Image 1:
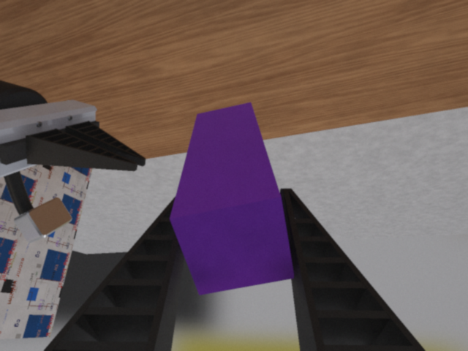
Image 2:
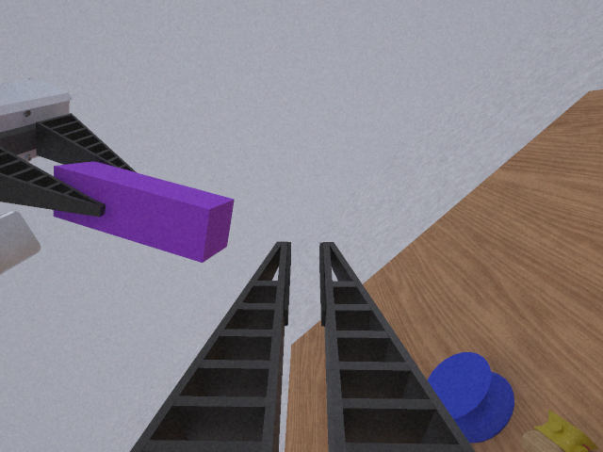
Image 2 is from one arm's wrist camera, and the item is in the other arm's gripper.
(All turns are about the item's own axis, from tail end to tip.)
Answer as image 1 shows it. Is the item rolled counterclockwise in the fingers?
Yes
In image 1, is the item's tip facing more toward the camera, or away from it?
Away
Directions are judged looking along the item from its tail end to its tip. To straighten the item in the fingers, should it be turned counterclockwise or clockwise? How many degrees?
Clockwise, 12°
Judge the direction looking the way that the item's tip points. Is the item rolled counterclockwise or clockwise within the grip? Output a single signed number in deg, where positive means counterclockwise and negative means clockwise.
12
